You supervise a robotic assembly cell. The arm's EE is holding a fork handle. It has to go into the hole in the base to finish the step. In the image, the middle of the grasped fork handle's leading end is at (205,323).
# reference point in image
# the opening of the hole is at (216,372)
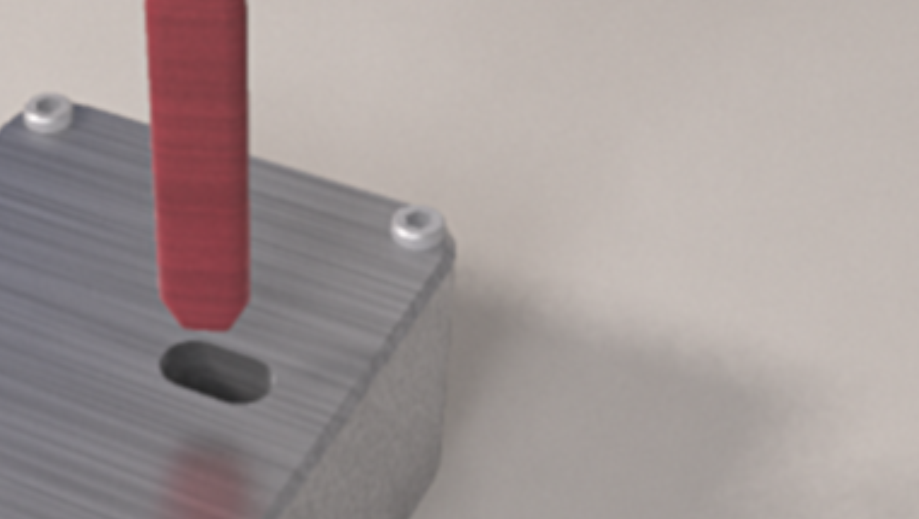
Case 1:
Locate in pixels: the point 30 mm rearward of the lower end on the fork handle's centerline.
(198,89)
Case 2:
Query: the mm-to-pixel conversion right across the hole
9.2
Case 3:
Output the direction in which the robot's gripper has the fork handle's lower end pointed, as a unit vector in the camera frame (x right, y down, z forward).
[0.05, 0.70, 0.71]
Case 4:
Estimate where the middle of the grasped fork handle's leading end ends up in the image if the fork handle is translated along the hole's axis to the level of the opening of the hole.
(207,387)
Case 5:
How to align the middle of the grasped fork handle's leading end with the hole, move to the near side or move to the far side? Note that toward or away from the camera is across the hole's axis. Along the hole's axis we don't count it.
far side
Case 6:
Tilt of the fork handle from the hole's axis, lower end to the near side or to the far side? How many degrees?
0 degrees
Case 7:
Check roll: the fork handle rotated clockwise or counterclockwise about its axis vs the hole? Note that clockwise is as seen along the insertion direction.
counterclockwise
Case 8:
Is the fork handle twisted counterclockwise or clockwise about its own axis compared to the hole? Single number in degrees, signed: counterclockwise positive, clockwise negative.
+20
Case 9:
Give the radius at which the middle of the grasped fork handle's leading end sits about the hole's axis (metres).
0.003 m
